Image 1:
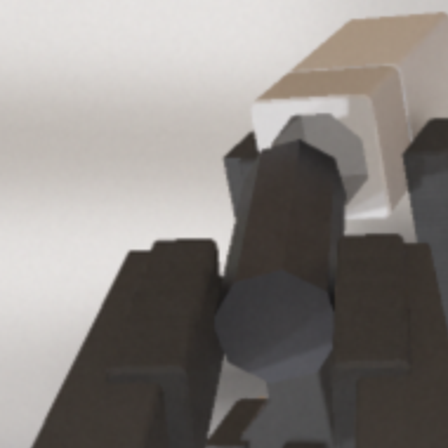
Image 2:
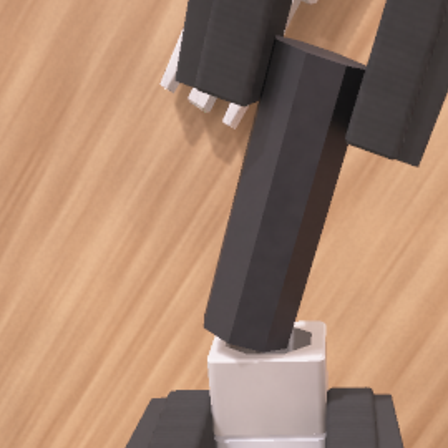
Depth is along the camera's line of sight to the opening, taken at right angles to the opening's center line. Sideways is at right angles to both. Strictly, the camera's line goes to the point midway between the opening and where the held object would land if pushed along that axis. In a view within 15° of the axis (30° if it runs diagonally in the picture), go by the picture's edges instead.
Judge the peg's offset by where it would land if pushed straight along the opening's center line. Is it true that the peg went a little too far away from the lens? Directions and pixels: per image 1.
Yes
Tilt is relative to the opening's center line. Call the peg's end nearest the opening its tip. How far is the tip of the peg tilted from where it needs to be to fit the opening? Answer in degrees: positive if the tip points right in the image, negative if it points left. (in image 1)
-12°
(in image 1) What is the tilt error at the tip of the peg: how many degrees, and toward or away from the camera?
14° away from the camera
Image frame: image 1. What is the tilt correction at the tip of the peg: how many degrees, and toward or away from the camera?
14° toward the camera
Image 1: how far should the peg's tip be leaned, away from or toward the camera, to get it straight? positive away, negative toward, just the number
-14°
